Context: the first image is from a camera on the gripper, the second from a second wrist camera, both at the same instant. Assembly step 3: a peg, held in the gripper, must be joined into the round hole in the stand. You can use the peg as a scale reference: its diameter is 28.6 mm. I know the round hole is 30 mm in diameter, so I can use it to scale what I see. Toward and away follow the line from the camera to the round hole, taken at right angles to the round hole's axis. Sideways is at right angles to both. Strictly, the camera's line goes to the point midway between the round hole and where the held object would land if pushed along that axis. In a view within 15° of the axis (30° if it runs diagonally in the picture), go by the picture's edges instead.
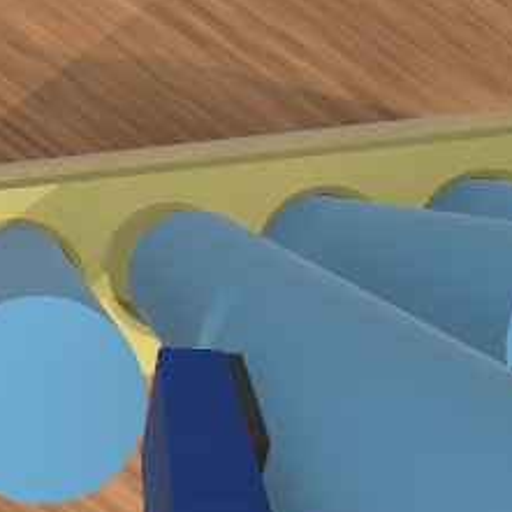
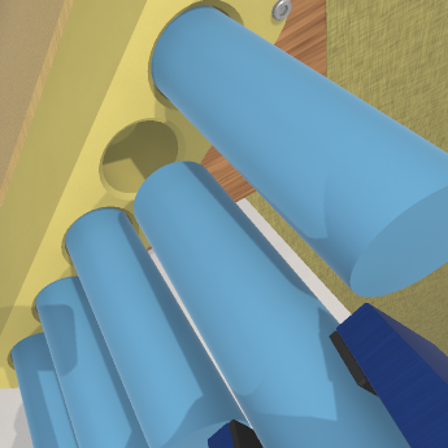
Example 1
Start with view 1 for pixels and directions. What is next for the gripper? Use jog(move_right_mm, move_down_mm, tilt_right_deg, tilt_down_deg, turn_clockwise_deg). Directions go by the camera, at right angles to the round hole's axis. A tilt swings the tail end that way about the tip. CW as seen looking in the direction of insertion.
jog(-0.1, 2.5, 1, -4, 0)
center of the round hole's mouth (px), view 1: x=170, y=271
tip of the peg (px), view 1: x=194, y=275
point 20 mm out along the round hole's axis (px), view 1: x=190, y=284
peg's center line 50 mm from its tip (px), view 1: x=269, y=344
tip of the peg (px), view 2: x=173, y=199
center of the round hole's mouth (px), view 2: x=142, y=161
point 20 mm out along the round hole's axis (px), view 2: x=164, y=192
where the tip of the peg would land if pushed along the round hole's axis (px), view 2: x=147, y=164
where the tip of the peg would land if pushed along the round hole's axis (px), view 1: x=171, y=261
